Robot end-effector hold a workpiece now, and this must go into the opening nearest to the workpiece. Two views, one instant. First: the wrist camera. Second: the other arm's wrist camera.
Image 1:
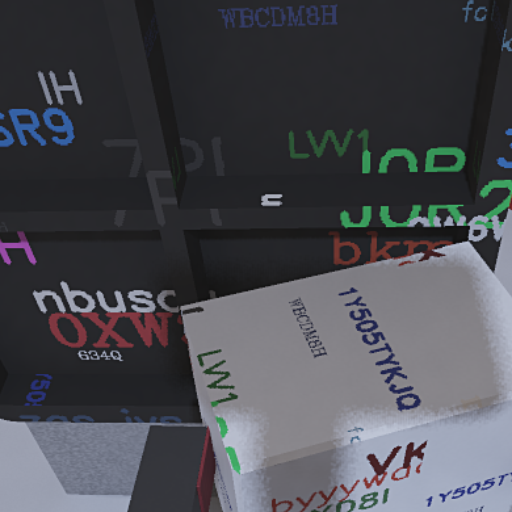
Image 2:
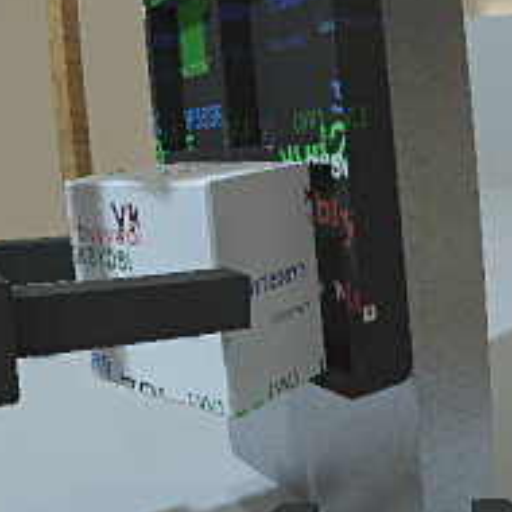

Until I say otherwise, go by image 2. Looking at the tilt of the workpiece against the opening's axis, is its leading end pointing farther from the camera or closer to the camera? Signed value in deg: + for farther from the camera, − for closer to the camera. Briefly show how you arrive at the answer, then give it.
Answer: If it were straight, the workpiece would be seen about 65° from end-on
It's seen about 45° from end-on
Its tail end leans 65 - 45 = 20° closer to the camera, so its leading end points farther from the camera
Answer: 20

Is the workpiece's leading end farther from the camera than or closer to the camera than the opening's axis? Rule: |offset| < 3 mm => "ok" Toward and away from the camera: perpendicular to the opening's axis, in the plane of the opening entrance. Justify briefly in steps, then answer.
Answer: Image 2: leading end at [239, 260], opening at [287, 261]
Image 1: leading end at [325, 369], opening at [326, 329]
Let g be the gap along the axis, d the offset away from image 2's camera, and s the offset downward in image 2
s ≈ -3.2 mm
In image 2 it looks 13.6 mm out along the axis: 0.88 g + 0.48 d = 13.6
In image 1 it looks -0.1 mm across the axis (right is positive): -0.97 d + 0.23 s = -0.1
Solving: g = 15.8 mm, d = -0.7 mm
Answer: ok

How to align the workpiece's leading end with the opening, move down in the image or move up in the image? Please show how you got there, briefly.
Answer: Leading end at [239, 260], opening at [287, 261]
Gap along the axis ≈ 15.9 mm
Pushed straight in, it lands at [286, 251]
Its miss has a component of 10.4 px up in the image
Scale that way ≈ 3.28 px/mm
Offset = 10.4 / 3.28 = 3.2 mm
Answer: down

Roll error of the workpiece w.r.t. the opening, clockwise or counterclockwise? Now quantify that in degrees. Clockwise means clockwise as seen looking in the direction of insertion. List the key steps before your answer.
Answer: Across its leading end, its midline runs from [230, 165] to [249, 350]
Matched to the opening, that would run from [227, 165] to [252, 351]
So it's rolled about 2° clockwise
Answer: clockwise, 2°

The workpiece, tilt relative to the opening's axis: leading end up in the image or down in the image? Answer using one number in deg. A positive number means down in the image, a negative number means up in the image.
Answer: -5

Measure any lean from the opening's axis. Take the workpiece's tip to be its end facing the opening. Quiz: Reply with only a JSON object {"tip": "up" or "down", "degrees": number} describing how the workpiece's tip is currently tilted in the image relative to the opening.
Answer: {"tip": "up", "degrees": 5}
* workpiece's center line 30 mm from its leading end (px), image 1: [375, 477]
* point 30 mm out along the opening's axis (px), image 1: [324, 428]
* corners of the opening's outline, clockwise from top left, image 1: [183, 229], [470, 225], [438, 407], [220, 406]
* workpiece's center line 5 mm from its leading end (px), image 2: [228, 264]
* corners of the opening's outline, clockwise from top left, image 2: [232, 164], [332, 163], [352, 376], [253, 336]
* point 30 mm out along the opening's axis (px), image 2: [197, 280]
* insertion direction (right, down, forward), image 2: [0.81, -0.15, 0.56]
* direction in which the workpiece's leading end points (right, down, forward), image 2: [0.56, -0.18, 0.81]
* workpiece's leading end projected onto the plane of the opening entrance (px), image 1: [326, 320]

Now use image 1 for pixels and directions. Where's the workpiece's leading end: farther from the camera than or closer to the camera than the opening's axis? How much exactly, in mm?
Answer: closer, 3.2 mm
